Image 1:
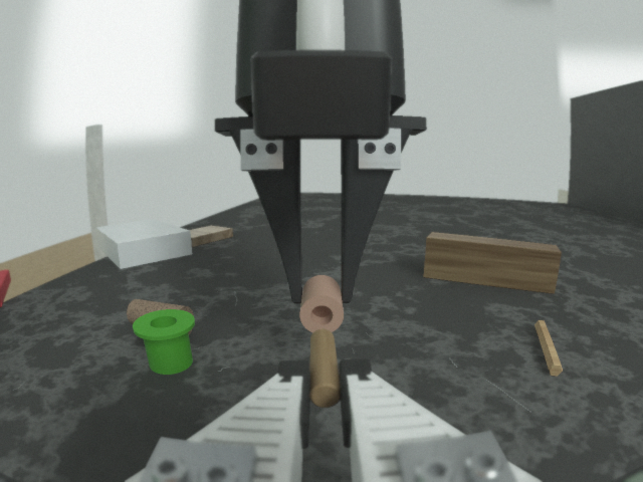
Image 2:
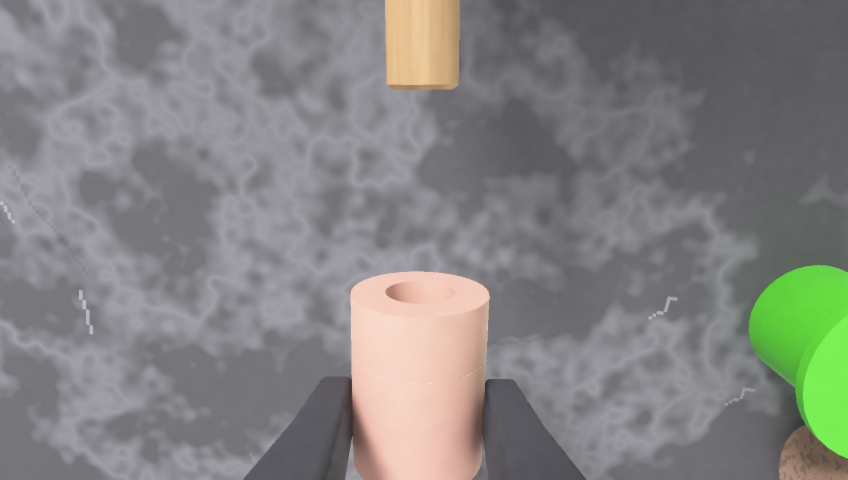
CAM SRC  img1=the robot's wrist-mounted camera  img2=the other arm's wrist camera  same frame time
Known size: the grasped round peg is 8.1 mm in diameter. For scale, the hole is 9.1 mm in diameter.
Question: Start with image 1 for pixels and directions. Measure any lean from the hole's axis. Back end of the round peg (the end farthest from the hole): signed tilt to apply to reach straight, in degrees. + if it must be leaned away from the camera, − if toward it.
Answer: 3°
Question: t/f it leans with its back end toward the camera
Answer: true
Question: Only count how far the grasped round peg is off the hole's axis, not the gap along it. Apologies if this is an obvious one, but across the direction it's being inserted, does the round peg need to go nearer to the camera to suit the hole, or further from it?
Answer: further
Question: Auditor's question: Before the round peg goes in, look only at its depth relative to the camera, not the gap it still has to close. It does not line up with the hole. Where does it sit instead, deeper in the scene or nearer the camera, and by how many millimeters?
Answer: Nearer the camera, 3.7 mm
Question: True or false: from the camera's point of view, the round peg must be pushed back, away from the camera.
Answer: True
